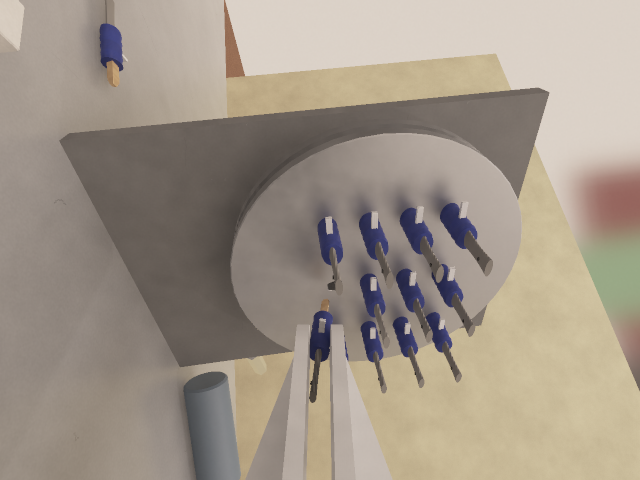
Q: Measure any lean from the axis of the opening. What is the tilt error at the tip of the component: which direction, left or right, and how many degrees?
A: Right, 12°

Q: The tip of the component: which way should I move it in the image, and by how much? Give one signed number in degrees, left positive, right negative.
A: 12°

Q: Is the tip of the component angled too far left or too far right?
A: Too far right

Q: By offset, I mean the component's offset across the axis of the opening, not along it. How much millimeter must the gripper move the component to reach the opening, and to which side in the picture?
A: 3.2 mm to the right

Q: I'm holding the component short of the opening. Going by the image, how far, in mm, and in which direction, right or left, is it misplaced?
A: 3.2 mm, left

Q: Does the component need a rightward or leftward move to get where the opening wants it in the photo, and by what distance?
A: Rightward, 3.2 mm
